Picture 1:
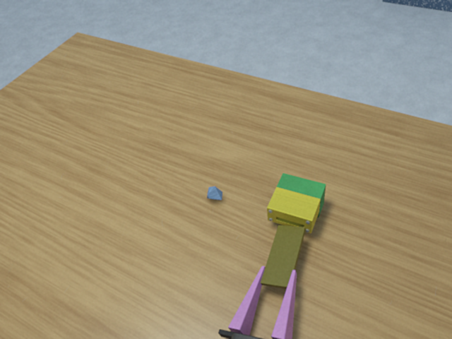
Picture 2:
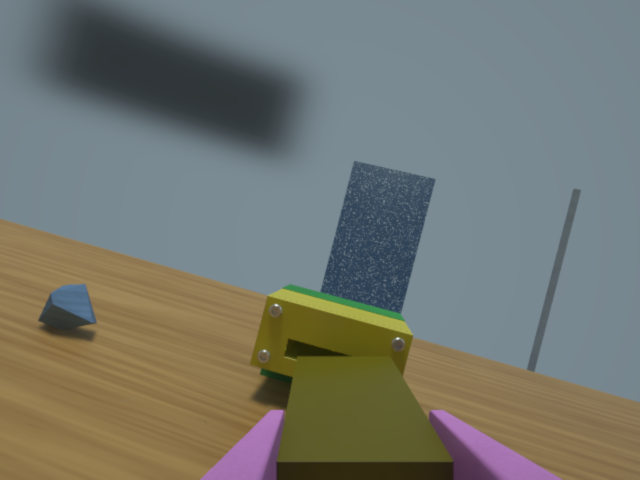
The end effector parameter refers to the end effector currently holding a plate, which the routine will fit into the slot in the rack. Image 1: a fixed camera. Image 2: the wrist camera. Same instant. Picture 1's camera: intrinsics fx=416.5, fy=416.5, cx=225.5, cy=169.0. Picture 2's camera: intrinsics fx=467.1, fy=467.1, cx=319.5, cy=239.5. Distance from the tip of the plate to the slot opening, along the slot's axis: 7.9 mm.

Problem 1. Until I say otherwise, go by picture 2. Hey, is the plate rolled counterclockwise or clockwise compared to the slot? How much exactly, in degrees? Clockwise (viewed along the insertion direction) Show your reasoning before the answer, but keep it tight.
Across its leading end, its midline runs from (297, 363) to (390, 363)
Matched to the slot, that would run from (298, 352) to (389, 375)
So it's rolled about 14° counterclockwise
Answer: Counterclockwise, 14°
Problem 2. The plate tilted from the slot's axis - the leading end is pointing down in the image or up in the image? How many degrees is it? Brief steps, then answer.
Leading end at (343, 363)
50 mm back along its center line: (351, 404)
If it were straight, that would be at (338, 400)
The difference has a component of 3.8 px down in the image
At about 3.13 px/mm, that's 3.8 / 3.13 = 1.2 mm
Its back end leans asin(1.2 / 50) = 1° that way, so its leading end points up in the image
Answer: Up, 1°
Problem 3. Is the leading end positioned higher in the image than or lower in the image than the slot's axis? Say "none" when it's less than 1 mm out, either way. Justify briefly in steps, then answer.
Leading end at (343, 363), slot at (331, 360)
Gap along the axis ≈ 7.9 mm
Pushed straight in, it lands at (344, 359)
Its miss has a component of 1.2 px up in the image
Scale that way ≈ 2.26 px/mm
Offset = 1.2 / 2.26 = 0.5 mm
Answer: none
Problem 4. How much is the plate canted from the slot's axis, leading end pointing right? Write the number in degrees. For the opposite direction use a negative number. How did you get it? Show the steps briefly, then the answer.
Leading end at (343, 363)
50 mm back along its center line: (351, 404)
If it were straight, that would be at (338, 400)
The difference has a component of 13.3 px right
At about 3.11 px/mm, that's 13.3 / 3.11 = 4.3 mm
Its back end leans asin(4.3 / 50) = 5° that way, so its leading end points left
Answer: -5
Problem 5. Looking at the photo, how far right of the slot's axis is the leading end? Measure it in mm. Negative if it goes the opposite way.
5.7
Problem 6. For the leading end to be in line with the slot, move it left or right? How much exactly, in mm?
Left, 5.7 mm
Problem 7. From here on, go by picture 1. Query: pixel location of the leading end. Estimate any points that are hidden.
(291, 227)
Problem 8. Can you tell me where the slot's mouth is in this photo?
(290, 222)
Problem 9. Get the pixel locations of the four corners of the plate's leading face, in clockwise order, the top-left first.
(278, 224), (304, 227), (305, 229), (279, 227)
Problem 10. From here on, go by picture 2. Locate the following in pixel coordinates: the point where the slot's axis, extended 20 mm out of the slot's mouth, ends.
(328, 371)
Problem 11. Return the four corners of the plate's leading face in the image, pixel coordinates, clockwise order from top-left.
(297, 356), (390, 356), (390, 370), (297, 370)
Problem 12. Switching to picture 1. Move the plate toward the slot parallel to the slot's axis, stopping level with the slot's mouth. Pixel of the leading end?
(293, 222)
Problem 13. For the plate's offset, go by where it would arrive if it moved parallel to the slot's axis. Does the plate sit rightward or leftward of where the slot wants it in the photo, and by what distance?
Rightward, 4.9 mm
